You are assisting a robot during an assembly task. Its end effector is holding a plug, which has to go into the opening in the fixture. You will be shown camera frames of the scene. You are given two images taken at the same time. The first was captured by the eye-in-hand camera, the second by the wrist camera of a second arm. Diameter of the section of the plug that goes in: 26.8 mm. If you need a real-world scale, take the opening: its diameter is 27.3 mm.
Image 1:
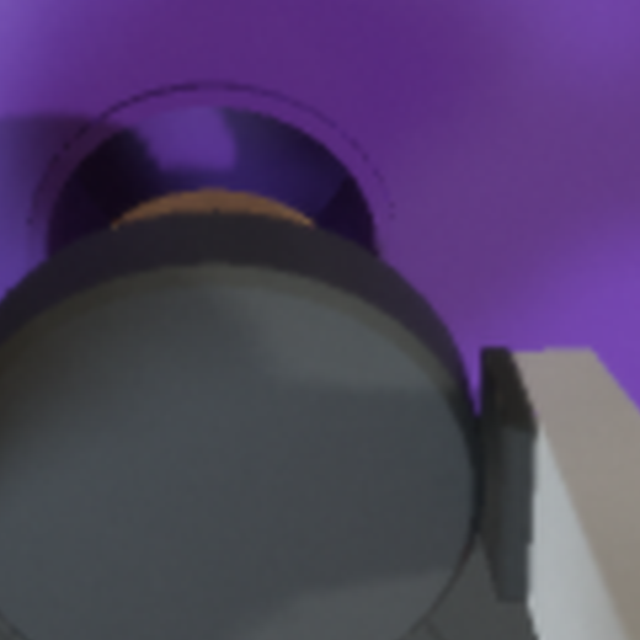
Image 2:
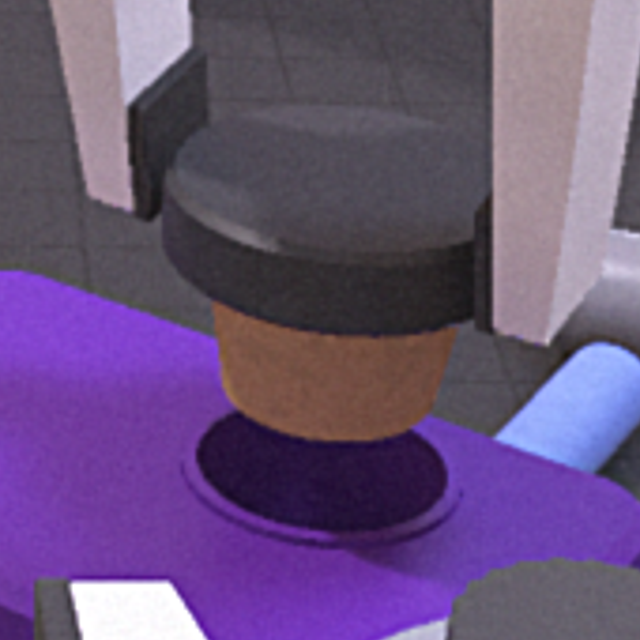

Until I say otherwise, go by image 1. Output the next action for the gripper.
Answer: It's lined up and straight, so guide it straight in.
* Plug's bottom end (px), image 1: (213, 317)
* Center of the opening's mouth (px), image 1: (211, 255)
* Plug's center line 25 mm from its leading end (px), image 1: (213, 506)
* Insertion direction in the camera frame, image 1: [0.00, -0.37, 0.93]
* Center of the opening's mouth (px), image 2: (321, 463)
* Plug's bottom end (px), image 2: (327, 386)
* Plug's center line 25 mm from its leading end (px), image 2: (347, 176)
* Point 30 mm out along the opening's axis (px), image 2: (344, 216)
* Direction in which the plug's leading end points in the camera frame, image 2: [-0.01, 0.92, 0.40]
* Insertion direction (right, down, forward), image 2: [-0.01, 0.92, 0.40]
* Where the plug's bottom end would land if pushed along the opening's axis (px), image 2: (320, 462)
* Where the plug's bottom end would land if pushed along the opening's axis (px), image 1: (213, 256)

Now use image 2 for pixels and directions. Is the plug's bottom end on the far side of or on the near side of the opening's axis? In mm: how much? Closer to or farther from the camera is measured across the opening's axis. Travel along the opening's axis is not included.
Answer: Far side, 0.2 mm
